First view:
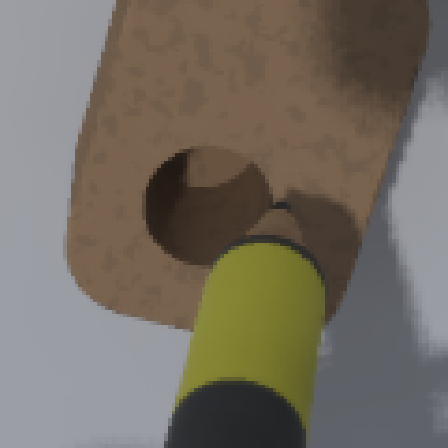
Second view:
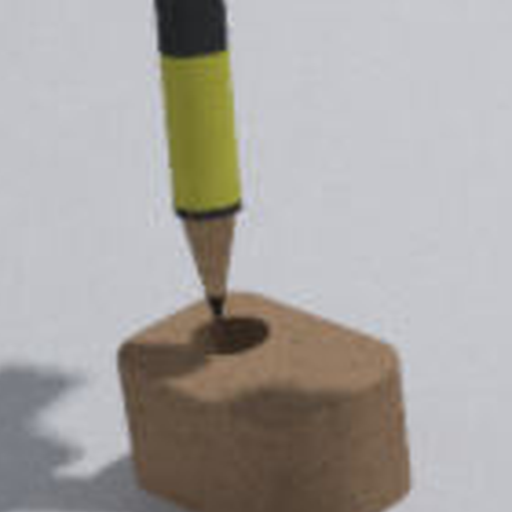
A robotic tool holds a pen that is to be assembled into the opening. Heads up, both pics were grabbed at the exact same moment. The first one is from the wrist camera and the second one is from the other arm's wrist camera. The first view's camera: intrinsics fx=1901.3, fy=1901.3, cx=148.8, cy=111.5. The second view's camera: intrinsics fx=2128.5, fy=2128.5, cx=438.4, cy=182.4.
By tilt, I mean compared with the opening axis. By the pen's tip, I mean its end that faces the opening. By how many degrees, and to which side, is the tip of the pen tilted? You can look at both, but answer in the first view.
8.6° to the right
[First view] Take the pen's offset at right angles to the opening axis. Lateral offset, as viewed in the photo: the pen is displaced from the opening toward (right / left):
Right
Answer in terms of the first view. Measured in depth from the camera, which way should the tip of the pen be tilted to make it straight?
Away from the camera
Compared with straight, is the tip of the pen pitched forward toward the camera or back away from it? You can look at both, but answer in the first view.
The tip is pitched forward toward the camera.
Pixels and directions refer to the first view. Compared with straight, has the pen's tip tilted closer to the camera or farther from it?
Closer to the camera.
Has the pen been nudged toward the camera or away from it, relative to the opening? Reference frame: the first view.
Toward it
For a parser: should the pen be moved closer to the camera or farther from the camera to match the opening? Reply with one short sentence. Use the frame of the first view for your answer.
It should be moved farther from the camera.
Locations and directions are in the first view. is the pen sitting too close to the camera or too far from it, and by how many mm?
too close to the camera, 2.2 mm
